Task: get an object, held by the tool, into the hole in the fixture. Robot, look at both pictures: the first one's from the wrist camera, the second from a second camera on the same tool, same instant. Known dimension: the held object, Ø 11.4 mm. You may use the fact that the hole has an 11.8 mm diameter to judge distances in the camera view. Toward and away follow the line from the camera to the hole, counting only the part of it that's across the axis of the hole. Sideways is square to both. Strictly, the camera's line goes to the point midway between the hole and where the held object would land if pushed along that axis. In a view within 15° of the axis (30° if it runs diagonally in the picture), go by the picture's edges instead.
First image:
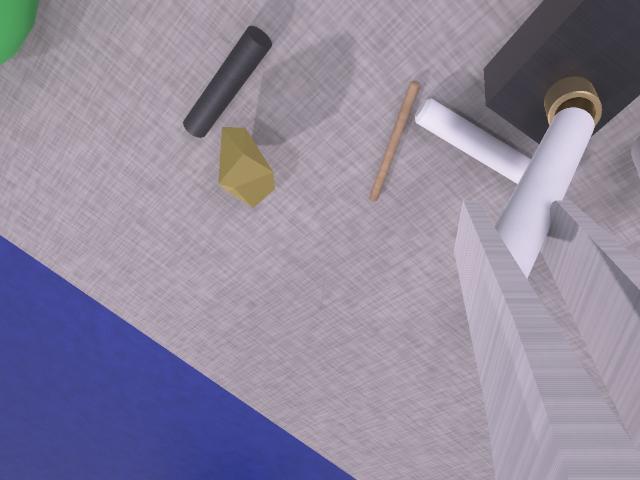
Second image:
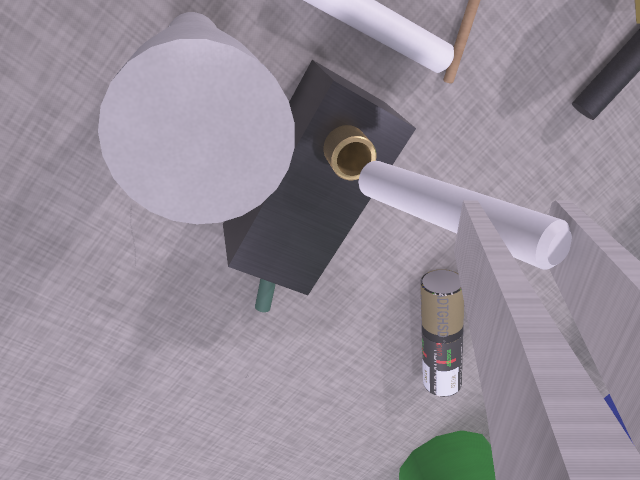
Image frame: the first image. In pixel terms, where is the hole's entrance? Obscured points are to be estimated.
(574,115)
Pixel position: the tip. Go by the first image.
(574,122)
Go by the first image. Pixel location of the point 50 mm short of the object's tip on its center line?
(522,227)
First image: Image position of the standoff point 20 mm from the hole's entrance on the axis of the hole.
(585,146)
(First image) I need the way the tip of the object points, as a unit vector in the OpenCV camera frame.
[0.53, -0.63, 0.57]
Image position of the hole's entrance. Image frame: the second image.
(354,159)
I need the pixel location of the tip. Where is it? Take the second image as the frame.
(370,177)
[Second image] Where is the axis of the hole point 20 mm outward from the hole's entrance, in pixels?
(372,183)
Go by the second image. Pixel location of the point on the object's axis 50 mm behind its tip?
(497,224)
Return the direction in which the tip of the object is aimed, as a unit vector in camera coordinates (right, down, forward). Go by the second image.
[-0.53, -0.32, 0.79]
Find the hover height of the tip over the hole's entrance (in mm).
10.4 mm
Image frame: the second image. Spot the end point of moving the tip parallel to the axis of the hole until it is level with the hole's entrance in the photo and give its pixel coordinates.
(360,165)
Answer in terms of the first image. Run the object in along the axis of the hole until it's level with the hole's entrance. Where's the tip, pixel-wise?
(569,107)
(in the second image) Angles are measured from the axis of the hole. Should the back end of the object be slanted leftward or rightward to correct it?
It should be slanted leftward.
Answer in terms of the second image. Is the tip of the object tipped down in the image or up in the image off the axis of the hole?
Down
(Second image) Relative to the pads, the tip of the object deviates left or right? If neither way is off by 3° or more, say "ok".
Left
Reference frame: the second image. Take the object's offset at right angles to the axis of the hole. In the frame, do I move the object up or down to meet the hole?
up
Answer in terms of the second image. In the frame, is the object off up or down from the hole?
down
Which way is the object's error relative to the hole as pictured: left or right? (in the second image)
Right
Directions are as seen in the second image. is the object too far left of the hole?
no
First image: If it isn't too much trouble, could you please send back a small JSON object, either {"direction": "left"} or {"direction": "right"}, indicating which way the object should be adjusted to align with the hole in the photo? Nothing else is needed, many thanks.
{"direction": "right"}
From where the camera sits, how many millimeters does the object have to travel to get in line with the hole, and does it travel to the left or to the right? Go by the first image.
0.8 mm, to the right
